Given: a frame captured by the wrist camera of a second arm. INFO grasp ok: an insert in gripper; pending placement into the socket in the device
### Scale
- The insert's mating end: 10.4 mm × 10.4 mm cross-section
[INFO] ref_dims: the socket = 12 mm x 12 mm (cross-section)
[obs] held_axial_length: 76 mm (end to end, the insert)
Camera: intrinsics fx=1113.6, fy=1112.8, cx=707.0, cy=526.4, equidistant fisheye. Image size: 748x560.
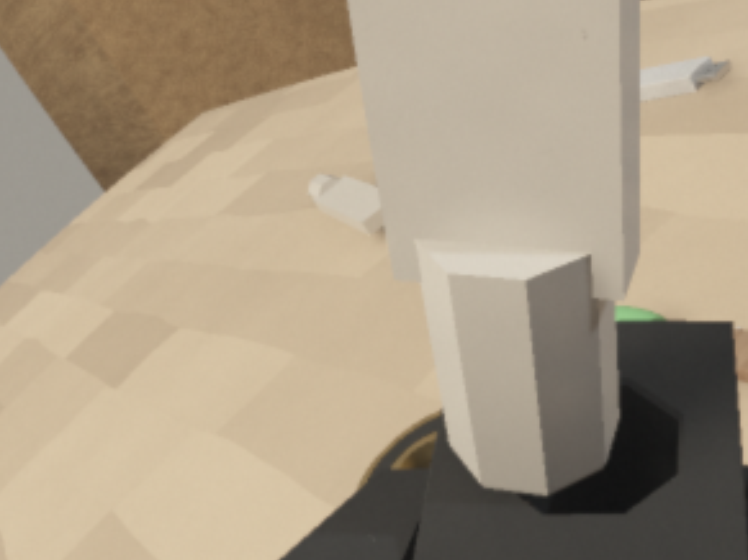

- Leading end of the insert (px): (535, 436)
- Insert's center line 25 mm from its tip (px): (501, 92)
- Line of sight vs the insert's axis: 46°
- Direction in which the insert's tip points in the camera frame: [-0.03, 0.65, 0.76]
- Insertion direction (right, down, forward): [-0.03, 0.65, 0.76]
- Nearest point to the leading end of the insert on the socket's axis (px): (587, 434)
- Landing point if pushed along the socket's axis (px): (536, 444)
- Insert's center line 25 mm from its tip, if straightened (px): (501, 92)
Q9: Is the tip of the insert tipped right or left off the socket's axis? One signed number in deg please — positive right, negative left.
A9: 0
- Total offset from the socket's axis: 3.4 mm
